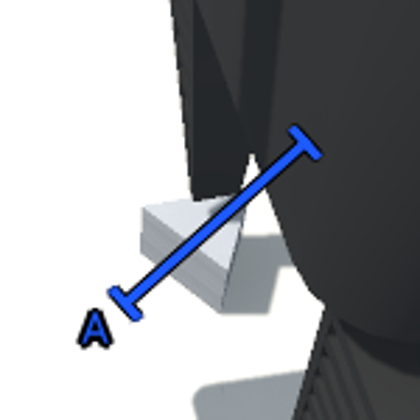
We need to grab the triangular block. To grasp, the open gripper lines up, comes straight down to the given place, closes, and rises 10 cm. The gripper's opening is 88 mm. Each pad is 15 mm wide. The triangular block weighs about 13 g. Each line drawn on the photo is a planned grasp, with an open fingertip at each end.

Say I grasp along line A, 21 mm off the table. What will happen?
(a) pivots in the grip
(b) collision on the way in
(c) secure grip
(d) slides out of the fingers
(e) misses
c
